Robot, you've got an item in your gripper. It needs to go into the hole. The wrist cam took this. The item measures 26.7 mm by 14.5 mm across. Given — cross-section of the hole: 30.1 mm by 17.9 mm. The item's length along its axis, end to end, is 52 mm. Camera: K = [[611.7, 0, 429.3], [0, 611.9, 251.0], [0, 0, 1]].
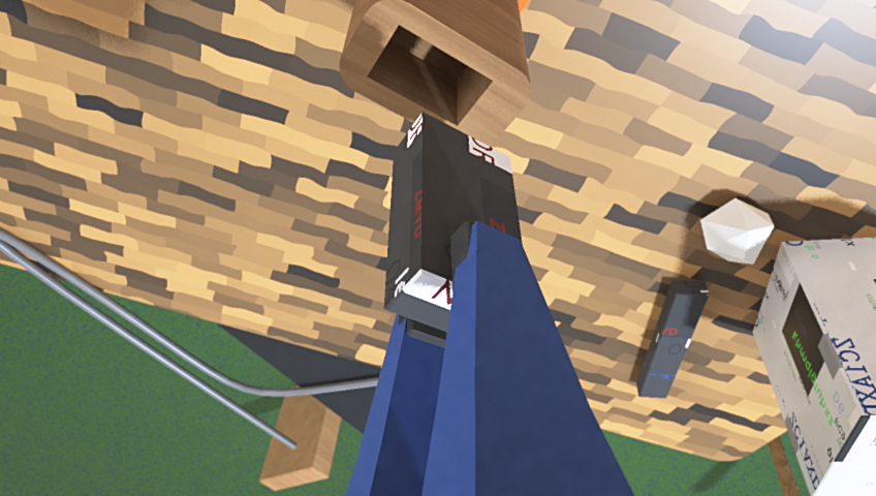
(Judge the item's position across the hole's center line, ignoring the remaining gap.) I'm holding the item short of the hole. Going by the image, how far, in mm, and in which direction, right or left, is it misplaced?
6.6 mm, right

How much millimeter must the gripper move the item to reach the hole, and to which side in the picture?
6.6 mm to the left

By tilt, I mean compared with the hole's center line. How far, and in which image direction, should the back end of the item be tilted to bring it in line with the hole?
2° to the left

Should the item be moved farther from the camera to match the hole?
No
